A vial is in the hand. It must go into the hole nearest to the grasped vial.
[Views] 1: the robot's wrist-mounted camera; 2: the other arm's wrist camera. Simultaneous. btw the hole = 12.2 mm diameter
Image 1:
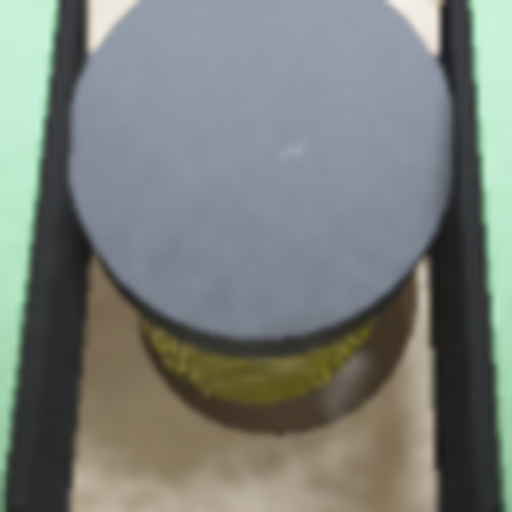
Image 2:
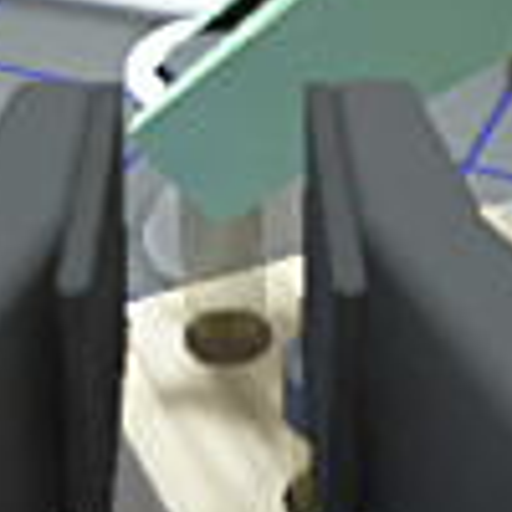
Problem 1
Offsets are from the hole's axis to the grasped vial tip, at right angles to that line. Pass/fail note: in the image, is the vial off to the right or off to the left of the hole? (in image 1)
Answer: Off to the left
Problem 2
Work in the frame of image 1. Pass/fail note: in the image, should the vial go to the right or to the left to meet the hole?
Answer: To the right
